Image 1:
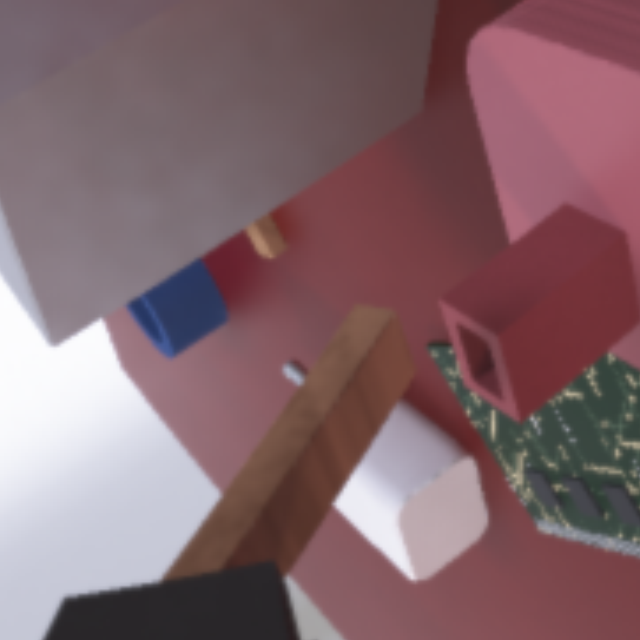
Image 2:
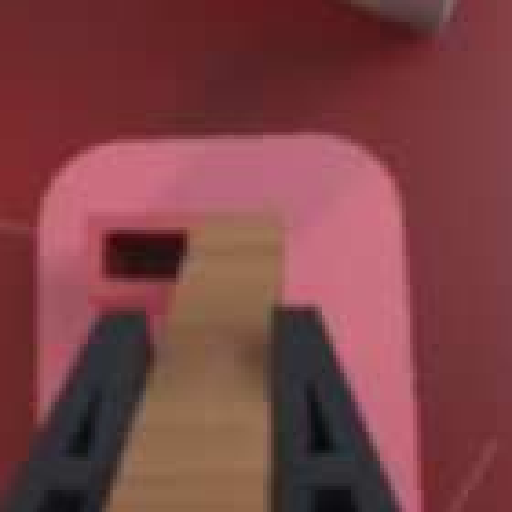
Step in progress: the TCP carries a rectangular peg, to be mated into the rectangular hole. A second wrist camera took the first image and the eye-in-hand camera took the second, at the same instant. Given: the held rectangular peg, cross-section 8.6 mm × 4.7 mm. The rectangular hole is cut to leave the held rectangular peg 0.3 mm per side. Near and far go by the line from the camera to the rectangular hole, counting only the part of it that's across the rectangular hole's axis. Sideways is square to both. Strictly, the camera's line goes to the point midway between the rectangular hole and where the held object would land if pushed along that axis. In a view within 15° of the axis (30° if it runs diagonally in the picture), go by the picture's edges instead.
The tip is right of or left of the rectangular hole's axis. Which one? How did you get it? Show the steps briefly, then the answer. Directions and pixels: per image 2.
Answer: Tip at x=240, y=236, rectangular hole at x=145, y=255
Gap along the axis ≈ 9.1 mm
Pushed straight in, it lands at x=246, y=250
Its miss has a component of 100.4 px right
Scale that way ≈ 9.48 px/mm
Offset = 100.4 / 9.48 = 10.6 mm
So: right

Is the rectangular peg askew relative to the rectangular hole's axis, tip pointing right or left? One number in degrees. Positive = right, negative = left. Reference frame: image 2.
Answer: -1

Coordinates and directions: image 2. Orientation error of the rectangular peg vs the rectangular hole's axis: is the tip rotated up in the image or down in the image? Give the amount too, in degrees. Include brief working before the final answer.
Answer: Tip at x=240, y=236
50 mm back along its center line: x=202, y=449
If it were straight, that would be at x=186, y=111
The difference has a component of 330.2 px down in the image
At about 15.35 px/mm, that's 330.2 / 15.35 = 21.5 mm
Its back end leans asin(21.5 / 50) = 25° that way, so its tip points up in the image
So: up, 25°

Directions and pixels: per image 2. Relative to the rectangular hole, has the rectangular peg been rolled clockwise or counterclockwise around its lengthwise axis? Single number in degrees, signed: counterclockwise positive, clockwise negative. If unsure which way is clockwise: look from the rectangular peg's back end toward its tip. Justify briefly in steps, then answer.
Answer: Across its tip, its midline runs from x=196, y=237 to x=283, y=234
Matched to the rectangular hole, that would run from x=196, y=237 to x=283, y=234
So it's rolled about 0°
So: 0
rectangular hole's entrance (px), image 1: x=480, y=362
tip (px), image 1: x=385, y=339
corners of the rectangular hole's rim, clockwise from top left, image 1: x=454, y=320, x=488, y=341, x=505, y=403, x=472, y=381
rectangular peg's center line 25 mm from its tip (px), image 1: x=253, y=538
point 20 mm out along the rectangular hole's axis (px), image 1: x=328, y=476
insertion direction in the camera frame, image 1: [0.81, -0.47, 0.36]
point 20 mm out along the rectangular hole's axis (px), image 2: x=116, y=223
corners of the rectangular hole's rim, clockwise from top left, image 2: x=102, y=231, x=189, y=229, x=189, y=278, x=102, y=280
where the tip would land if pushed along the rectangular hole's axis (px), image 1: x=457, y=286

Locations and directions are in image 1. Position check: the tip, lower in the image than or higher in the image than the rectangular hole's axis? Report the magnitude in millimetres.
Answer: higher, 7.6 mm

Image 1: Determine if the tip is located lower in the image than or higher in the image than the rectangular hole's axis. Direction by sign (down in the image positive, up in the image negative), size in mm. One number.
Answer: -7.6
